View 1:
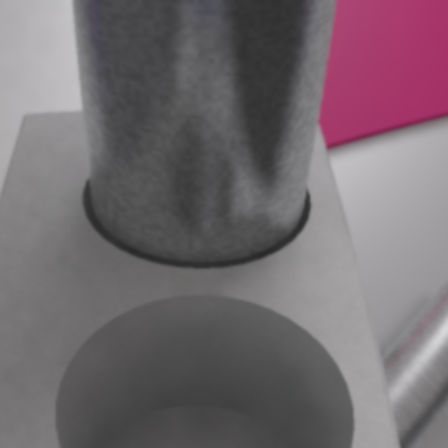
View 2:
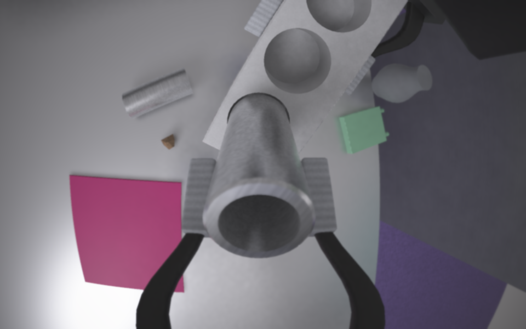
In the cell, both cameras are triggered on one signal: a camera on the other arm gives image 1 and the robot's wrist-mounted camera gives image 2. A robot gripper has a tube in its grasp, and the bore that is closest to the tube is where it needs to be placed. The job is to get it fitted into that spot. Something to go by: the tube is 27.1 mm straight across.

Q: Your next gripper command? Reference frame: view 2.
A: It's lined up and straight, so push it straight in.
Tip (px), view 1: [197, 190]
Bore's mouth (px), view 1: [197, 191]
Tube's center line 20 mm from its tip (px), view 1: [202, 52]
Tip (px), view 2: [258, 122]
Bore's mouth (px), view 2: [258, 123]
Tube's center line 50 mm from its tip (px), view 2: [258, 189]
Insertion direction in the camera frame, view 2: [-0.02, -0.53, 0.85]
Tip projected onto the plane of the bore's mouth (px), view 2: [258, 122]
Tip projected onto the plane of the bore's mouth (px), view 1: [197, 192]
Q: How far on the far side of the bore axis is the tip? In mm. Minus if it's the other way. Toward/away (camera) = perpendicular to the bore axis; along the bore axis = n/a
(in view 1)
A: -0.1
